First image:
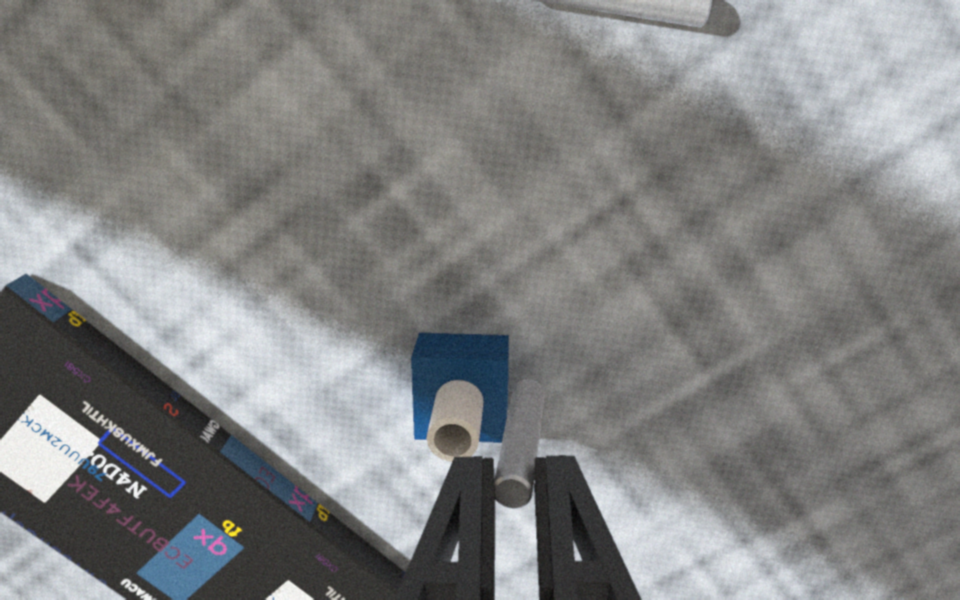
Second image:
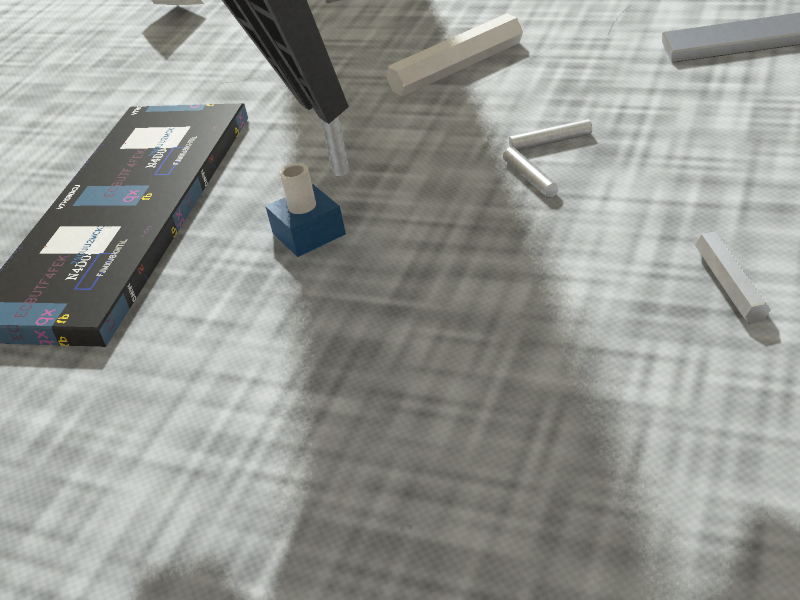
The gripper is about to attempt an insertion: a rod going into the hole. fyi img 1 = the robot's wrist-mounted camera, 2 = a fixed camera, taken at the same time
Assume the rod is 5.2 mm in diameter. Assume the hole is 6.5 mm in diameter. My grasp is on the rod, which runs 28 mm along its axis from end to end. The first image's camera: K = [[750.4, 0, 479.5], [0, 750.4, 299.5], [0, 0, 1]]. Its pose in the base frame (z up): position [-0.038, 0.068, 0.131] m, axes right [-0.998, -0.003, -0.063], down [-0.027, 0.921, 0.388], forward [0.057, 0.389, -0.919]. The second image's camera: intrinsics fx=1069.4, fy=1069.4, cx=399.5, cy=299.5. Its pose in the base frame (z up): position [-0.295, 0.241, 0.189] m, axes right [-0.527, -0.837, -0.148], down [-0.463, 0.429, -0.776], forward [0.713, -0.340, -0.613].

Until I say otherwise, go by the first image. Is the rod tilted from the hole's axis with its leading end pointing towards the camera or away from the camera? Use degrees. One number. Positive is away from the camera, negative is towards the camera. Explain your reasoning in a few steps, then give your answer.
Leading end at [528, 392]
20 mm back along its center line: [517, 459]
If it were straight, that would be at [528, 464]
The difference has a component of 3.6 px towards the camera
At about 6.05 px/mm, that's 3.6 / 6.05 = 0.6 mm
Its tail end leans asin(0.6 / 20) = 2° that way, so its leading end points away from the camera
Final answer: 2
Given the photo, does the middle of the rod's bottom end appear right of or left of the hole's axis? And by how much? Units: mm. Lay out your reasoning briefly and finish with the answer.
Leading end at [528, 392], hole at [452, 440]
Gap along the axis ≈ 0.3 mm
Pushed straight in, it lands at [528, 391]
Its miss has a component of 71.0 px right
Scale that way ≈ 6.01 px/mm
Offset = 71.0 / 6.01 = 11.8 mm
Final answer: Right, 11.8 mm
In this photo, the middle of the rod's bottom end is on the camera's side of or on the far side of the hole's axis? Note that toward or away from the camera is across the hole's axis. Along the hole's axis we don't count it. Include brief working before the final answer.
The first image: leading end at [528, 392], hole at [452, 440]
The second image: leading end at [341, 173], hole at [293, 171]
Let g be the gap along the axis, d the offset away from the first image's camera, and s the offset to the right in the first image
s ≈ 11.8 mm
In the first image it looks -9.6 mm out along the axis: 0.56 g + 0.83 d - 0.07 s = -9.6
In the second image it looks -3.8 mm out along the axis: 0.87 g - 0.14 d - 0.48 s = -3.8
Solving: g = 0.4 mm, d = -10.8 mm
Final answer: Camera's side
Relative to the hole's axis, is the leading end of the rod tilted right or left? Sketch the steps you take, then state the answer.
Leading end at [528, 392]
20 mm back along its center line: [517, 459]
If it were straight, that would be at [528, 464]
The difference has a component of 11.0 px left
At about 7.24 px/mm, that's 11.0 / 7.24 = 1.5 mm
Its tail end leans asin(1.5 / 20) = 4° that way, so its leading end points right
Final answer: Right
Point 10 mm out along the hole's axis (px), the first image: [446, 475]
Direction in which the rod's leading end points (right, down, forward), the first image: [0.14, -0.35, 0.93]
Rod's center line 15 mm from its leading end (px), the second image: [331, 127]
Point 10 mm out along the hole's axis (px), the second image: [286, 142]
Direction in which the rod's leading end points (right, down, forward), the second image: [0.16, 0.82, 0.55]
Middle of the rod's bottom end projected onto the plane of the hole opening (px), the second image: [341, 174]
